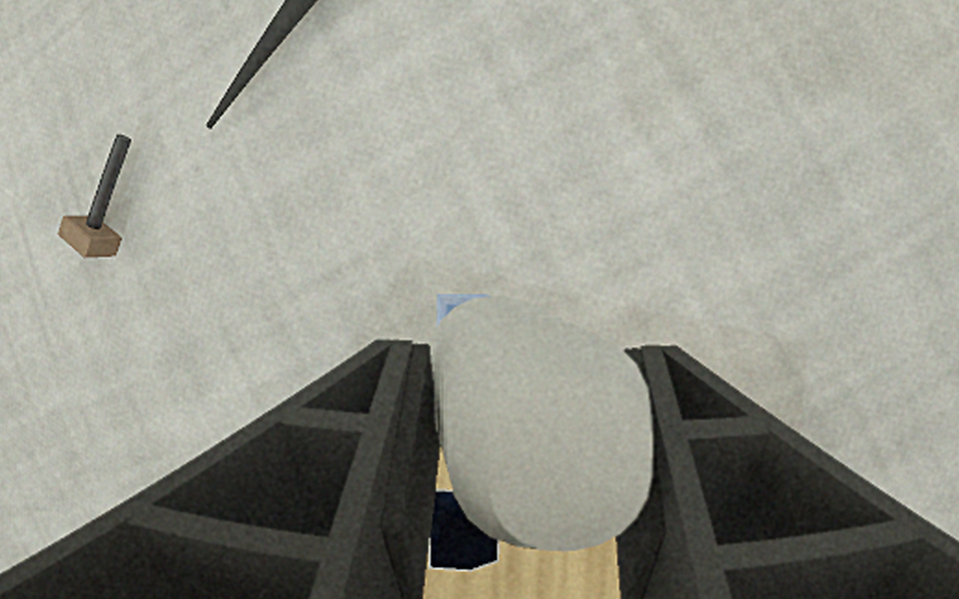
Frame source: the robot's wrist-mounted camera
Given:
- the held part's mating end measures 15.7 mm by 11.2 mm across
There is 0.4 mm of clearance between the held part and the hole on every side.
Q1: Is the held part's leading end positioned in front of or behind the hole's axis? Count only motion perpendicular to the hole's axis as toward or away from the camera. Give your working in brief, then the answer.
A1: Tip at (477, 350), hole at (464, 532)
Gap along the axis ≈ 22.9 mm
Pushed straight in, it lands at (487, 319)
Its miss has a component of 213.2 px toward the viewer
Scale that way ≈ 5.29 px/mm
Offset = 213.2 / 5.29 = 40.3 mm
=> In front
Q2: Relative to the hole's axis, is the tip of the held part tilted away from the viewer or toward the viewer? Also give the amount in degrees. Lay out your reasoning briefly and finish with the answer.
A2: Tip at (477, 350)
50 mm back along its center line: (566, 458)
If it were straight, that would be at (426, 506)
The difference has a component of 70.0 px toward the viewer
At about 12.69 px/mm, that's 70.0 / 12.69 = 5.5 mm
Its rear end leans asin(5.5 / 50) = 6° that way, so its tip points away from the viewer
=> Away, 6°
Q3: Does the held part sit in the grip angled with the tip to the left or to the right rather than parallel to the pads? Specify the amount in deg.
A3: Left, 11°
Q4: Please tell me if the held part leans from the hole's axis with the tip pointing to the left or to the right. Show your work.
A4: Tip at (477, 350)
50 mm back along its center line: (566, 458)
If it were straight, that would be at (426, 506)
The difference has a component of 125.1 px to the right
At about 14.58 px/mm, that's 125.1 / 14.58 = 8.6 mm
Its rear end leans asin(8.6 / 50) = 10° that way, so its tip points to the left
=> Left
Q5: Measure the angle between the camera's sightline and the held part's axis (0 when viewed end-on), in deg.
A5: 11°
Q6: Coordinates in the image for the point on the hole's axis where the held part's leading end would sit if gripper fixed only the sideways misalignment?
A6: (451, 597)
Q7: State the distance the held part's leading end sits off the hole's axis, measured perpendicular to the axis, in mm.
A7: 40.5 mm
